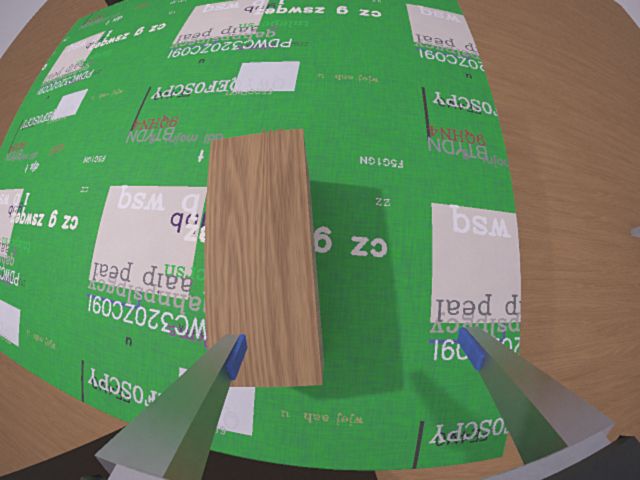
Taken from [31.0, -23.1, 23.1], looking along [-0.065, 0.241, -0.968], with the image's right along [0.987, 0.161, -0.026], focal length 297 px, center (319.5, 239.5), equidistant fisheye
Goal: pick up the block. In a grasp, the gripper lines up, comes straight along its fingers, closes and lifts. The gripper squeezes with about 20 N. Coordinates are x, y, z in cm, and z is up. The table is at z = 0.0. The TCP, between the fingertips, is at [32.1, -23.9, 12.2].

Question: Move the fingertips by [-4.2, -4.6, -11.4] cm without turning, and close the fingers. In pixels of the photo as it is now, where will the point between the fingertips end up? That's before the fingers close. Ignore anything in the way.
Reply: [275, 377]

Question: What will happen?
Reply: The fingers miss it, and close on air.

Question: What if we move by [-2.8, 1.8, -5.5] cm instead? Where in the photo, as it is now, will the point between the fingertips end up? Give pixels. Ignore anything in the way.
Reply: [301, 293]

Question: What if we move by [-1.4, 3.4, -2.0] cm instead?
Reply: [331, 254]

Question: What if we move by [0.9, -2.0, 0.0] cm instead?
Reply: [369, 396]

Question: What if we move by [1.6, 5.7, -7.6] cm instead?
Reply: [381, 245]

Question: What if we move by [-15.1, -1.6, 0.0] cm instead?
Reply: [53, 296]

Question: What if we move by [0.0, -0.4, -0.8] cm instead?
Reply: [352, 349]

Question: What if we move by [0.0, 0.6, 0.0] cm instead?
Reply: [358, 325]

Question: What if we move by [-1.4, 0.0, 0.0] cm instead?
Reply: [316, 335]
